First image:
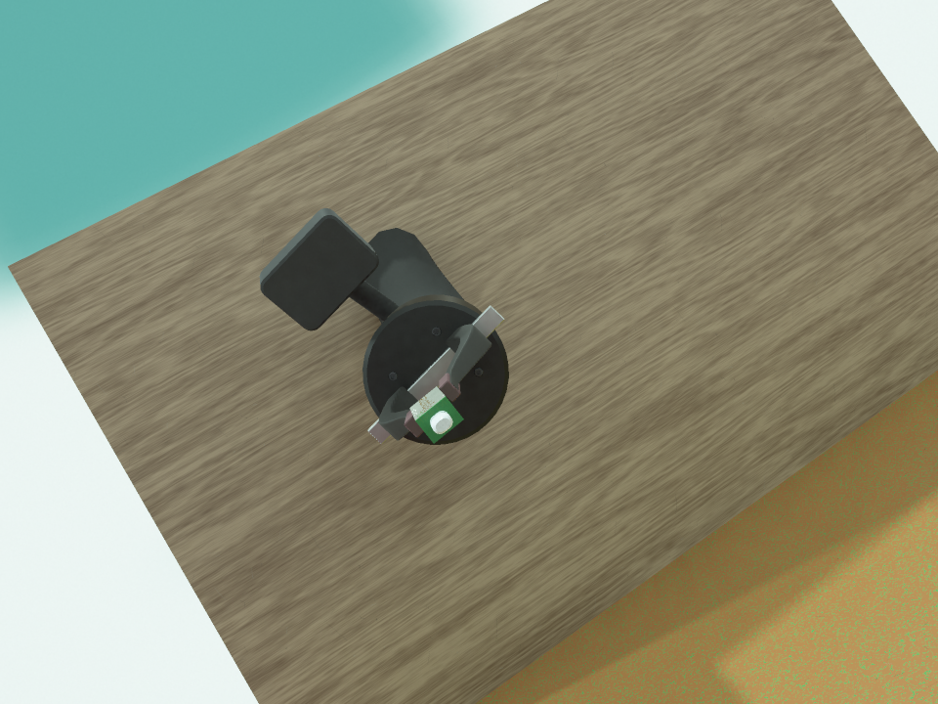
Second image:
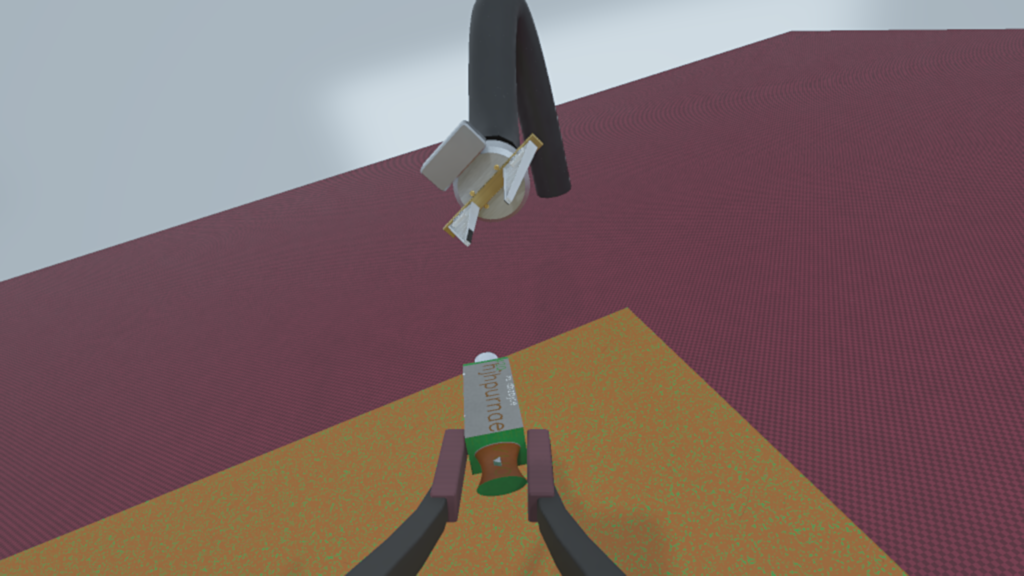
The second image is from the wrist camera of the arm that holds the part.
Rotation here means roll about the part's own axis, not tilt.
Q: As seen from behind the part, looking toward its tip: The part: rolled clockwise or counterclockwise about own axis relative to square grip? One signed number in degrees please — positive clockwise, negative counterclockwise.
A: -7.6

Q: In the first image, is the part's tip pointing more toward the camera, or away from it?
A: Toward

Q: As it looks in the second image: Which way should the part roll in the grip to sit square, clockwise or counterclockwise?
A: Clockwise
